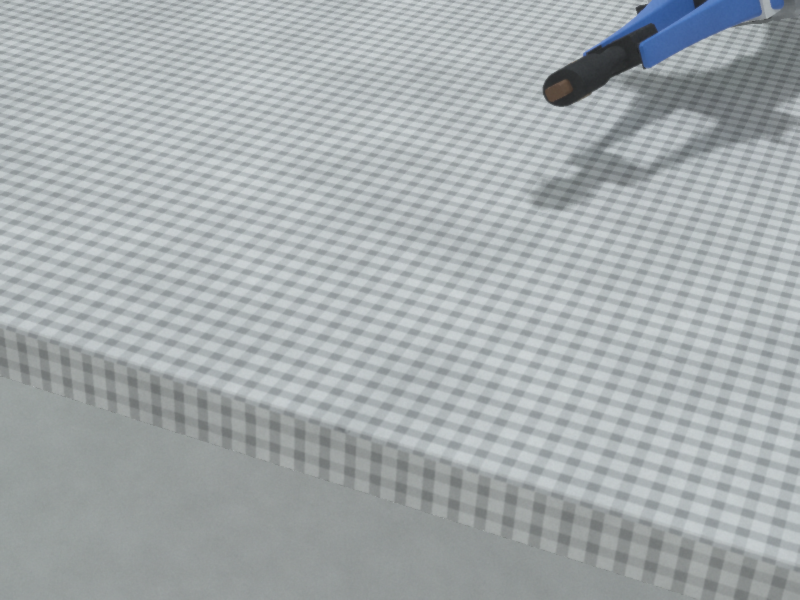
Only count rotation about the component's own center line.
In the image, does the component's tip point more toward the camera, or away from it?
Toward
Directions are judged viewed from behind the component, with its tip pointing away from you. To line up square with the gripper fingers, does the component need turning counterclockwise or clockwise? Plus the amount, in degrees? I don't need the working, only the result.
Counterclockwise, 14°
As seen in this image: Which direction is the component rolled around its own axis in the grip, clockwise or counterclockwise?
Counterclockwise
